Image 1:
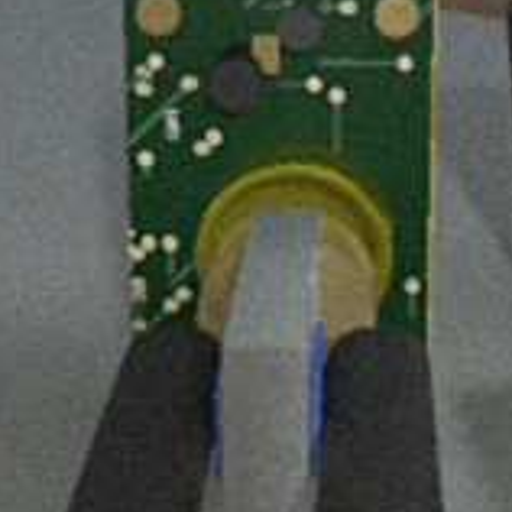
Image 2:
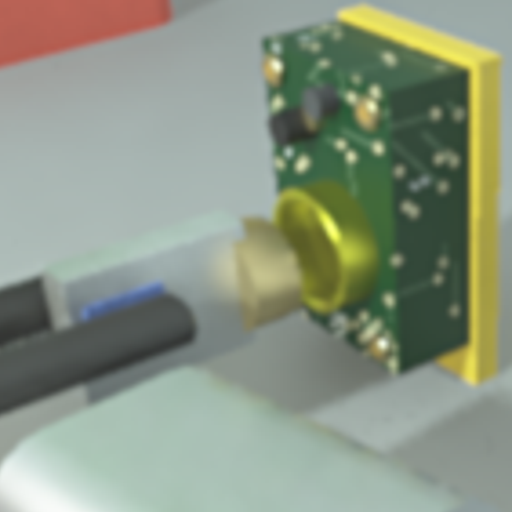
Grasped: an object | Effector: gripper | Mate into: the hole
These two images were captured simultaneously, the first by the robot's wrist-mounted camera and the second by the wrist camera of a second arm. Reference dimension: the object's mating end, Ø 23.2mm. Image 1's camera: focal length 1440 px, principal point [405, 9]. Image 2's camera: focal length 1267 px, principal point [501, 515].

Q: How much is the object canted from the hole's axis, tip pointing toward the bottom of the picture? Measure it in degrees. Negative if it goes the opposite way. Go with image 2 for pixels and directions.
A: 0

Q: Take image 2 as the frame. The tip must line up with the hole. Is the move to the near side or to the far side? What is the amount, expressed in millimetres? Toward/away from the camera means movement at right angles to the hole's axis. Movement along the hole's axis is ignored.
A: 0 mm
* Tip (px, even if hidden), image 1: [290, 284]
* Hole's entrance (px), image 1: [294, 259]
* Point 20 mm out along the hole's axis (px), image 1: [286, 317]
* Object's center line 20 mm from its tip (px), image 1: [282, 349]
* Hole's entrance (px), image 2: [306, 253]
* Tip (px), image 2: [272, 265]
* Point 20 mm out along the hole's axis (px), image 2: [230, 280]
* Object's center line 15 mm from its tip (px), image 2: [213, 286]
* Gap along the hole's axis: 9 mm
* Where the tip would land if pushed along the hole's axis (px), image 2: [306, 253]
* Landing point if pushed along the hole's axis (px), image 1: [294, 259]
